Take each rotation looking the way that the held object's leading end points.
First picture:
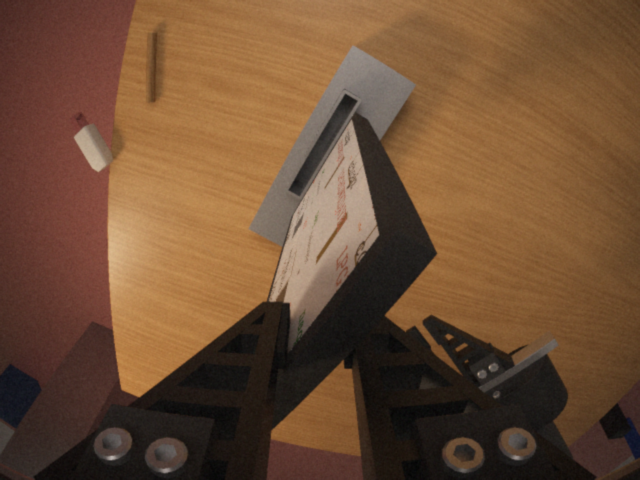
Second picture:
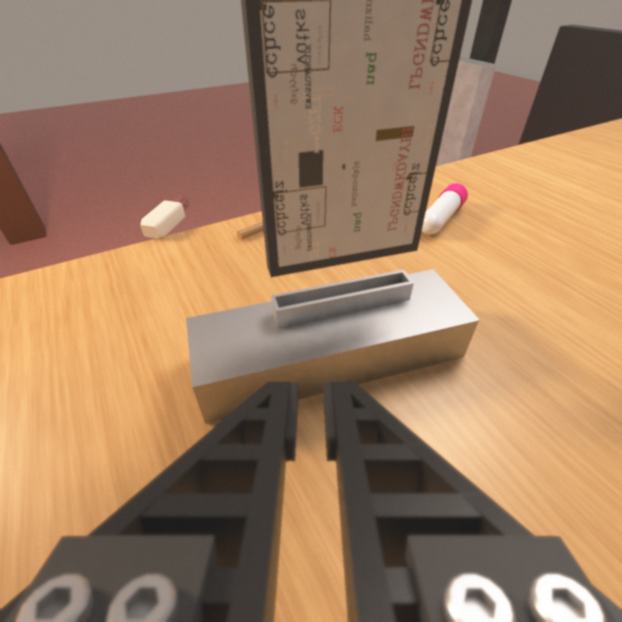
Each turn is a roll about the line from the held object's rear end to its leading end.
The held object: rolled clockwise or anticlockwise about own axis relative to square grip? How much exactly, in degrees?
30° clockwise
